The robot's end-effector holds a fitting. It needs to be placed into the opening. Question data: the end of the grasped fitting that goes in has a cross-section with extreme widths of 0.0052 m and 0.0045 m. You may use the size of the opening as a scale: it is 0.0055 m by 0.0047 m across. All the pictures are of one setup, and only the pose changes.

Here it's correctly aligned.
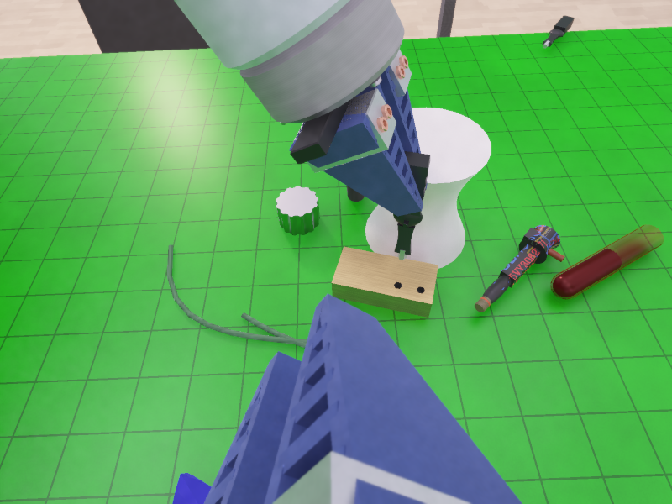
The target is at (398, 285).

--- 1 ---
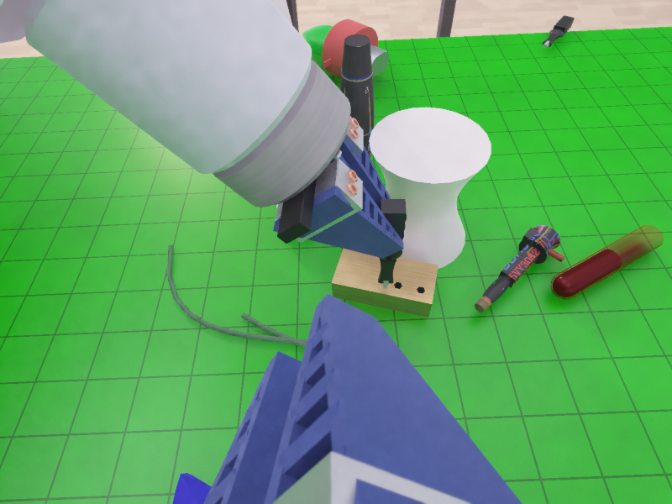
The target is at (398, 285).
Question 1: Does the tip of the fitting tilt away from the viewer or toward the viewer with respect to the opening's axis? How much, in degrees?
away, 2°

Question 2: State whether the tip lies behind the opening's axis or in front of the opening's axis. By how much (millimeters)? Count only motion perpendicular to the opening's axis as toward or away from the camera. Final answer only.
in front, 4.8 mm
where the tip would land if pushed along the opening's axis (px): (384, 290)

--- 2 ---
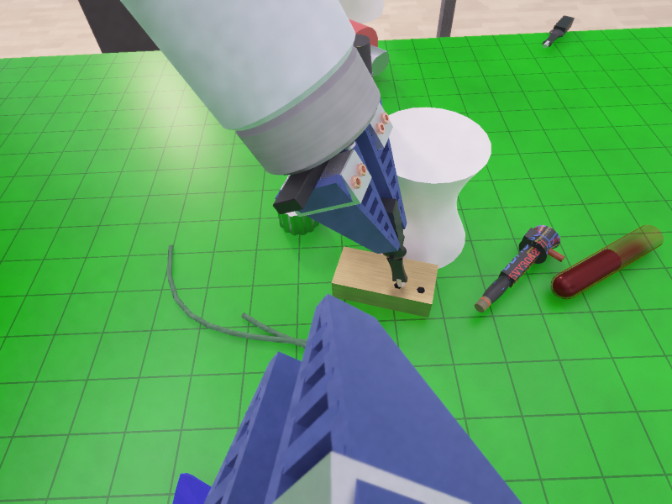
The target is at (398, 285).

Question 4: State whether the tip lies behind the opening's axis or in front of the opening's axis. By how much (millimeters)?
in front, 0.2 mm
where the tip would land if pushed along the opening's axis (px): (400, 286)

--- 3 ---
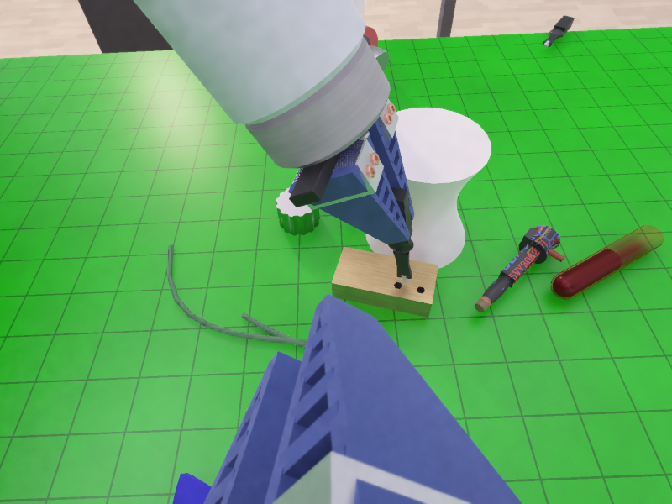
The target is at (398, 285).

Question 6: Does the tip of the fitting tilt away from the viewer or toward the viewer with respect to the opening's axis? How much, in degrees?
toward, 1°

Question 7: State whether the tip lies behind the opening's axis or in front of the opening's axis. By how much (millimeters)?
behind, 1.1 mm
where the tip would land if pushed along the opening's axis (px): (404, 285)

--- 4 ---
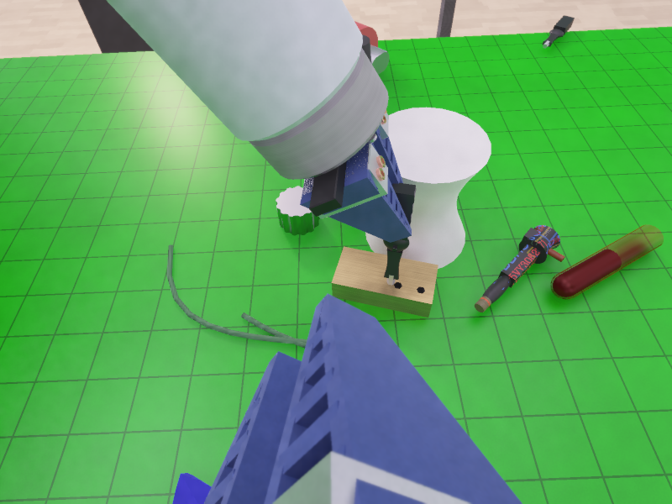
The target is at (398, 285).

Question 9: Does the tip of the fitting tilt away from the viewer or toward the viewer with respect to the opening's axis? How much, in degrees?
toward, 8°

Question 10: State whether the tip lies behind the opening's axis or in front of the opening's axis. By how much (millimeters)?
behind, 1.2 mm
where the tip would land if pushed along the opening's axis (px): (390, 282)

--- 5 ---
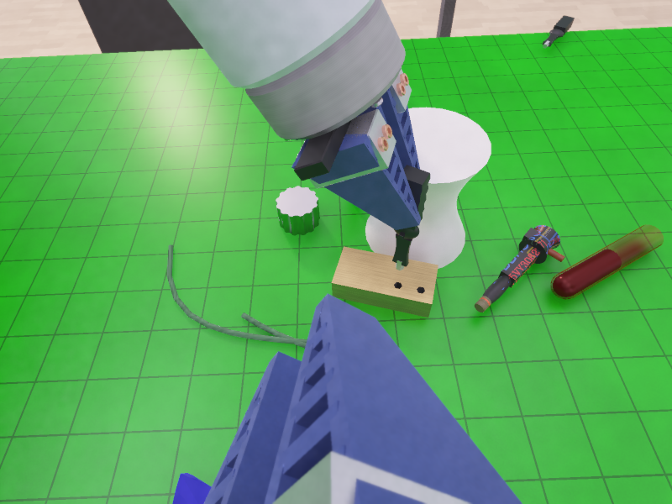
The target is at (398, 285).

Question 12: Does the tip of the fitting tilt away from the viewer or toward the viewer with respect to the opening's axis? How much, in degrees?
0°

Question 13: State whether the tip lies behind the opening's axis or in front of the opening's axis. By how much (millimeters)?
in front, 1.6 mm
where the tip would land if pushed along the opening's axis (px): (396, 287)
